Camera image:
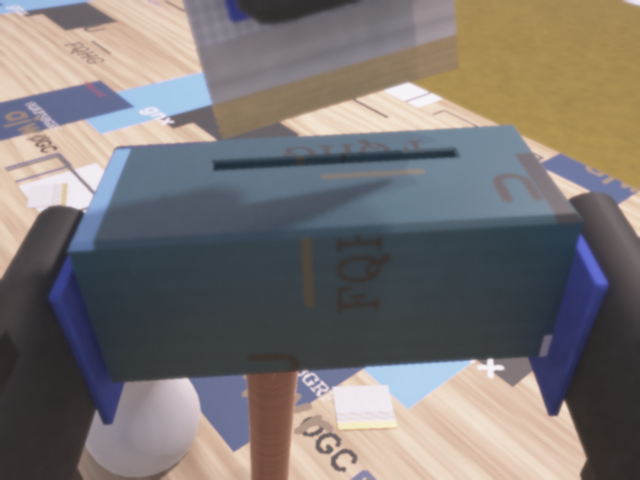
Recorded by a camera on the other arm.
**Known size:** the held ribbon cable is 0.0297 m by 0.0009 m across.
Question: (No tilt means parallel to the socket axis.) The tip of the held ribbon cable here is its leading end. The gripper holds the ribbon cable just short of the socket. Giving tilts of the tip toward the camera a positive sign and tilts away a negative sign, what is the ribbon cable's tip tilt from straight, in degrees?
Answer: +5°

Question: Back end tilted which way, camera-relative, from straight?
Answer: Away from the camera.

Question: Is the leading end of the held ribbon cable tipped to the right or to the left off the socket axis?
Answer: right

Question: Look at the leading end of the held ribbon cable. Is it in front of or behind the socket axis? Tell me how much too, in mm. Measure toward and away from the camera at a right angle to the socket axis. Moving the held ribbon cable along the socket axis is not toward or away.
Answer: 2.0 mm in front

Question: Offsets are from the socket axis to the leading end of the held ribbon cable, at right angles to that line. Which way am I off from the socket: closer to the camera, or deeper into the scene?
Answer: Closer to the camera.

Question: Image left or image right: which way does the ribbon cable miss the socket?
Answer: Image right

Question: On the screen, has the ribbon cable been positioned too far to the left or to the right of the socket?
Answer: It has been positioned too far to the right.

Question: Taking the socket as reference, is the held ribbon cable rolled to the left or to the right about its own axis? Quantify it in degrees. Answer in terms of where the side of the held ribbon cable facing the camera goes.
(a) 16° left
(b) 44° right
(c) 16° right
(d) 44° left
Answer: c

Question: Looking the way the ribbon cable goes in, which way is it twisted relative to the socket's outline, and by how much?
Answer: Counterclockwise, 16°
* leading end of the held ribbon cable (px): (343, 101)
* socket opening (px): (334, 158)
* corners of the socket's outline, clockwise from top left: (213, 161), (453, 148), (458, 156), (211, 169)
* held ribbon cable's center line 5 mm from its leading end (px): (336, 58)
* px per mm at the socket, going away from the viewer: 3.8

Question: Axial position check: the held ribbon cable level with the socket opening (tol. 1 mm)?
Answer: no
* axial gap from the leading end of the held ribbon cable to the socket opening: 8.6 mm
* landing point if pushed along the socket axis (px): (344, 166)
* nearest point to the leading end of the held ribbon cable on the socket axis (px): (333, 94)
